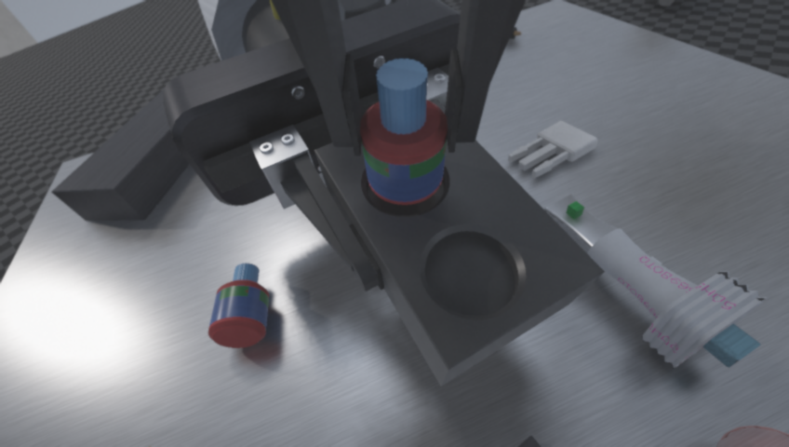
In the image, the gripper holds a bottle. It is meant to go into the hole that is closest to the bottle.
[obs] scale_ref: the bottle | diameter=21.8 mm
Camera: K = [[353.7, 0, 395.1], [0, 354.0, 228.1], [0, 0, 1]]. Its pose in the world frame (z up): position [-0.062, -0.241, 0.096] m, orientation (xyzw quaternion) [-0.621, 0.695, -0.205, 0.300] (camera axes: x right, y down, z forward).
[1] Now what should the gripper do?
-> It's lined up and straight, so push it straight in.
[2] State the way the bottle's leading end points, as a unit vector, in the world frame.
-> [0.18, 0.11, -0.98]
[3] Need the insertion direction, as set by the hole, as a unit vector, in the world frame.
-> [0.18, 0.11, -0.98]
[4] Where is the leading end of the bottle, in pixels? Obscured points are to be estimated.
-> (405, 178)
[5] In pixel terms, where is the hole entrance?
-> (405, 180)
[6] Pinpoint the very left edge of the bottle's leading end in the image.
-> (375, 179)
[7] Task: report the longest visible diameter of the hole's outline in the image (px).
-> 79 px
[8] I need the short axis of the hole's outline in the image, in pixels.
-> 62 px
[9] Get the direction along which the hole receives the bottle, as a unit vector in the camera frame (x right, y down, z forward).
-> [0.04, 0.53, 0.85]
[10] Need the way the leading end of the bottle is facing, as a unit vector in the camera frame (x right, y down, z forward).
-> [0.04, 0.53, 0.85]
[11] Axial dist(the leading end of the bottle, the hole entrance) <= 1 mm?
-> yes
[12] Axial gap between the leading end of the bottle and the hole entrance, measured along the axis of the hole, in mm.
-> 0.3 mm
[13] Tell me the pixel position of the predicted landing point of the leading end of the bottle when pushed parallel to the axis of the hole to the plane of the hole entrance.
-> (405, 179)
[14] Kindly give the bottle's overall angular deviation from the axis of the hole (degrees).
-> 0°
